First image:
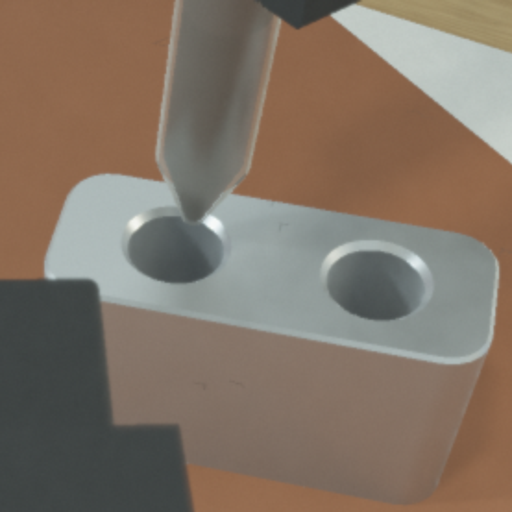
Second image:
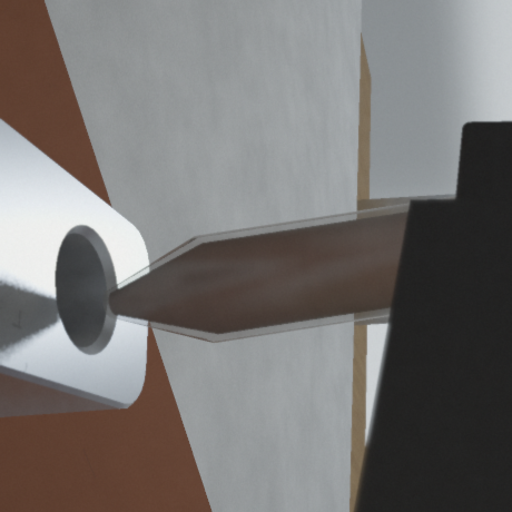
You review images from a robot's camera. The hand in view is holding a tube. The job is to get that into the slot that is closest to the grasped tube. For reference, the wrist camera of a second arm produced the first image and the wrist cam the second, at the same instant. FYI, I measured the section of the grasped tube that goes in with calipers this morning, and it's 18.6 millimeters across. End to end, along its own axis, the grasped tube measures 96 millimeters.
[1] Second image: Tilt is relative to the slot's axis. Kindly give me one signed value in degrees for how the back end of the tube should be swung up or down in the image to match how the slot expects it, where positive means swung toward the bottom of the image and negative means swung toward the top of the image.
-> +5.0°

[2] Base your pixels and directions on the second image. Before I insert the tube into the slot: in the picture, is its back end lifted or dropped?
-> Lifted

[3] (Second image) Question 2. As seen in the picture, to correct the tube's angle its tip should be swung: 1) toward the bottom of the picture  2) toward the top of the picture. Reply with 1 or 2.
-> 2

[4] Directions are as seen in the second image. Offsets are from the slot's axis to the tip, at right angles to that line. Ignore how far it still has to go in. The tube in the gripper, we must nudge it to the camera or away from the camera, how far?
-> Away from the camera, 3 mm.

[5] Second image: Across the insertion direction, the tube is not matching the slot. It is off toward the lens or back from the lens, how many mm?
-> Toward the lens, 3 mm.

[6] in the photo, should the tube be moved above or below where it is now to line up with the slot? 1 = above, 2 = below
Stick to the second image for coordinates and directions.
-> 1

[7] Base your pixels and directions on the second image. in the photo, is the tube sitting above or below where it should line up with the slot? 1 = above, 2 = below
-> 2

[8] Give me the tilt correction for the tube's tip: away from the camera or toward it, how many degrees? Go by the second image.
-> Toward the camera, 1.5°

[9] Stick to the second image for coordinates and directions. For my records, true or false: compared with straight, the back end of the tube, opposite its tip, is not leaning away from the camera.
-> True
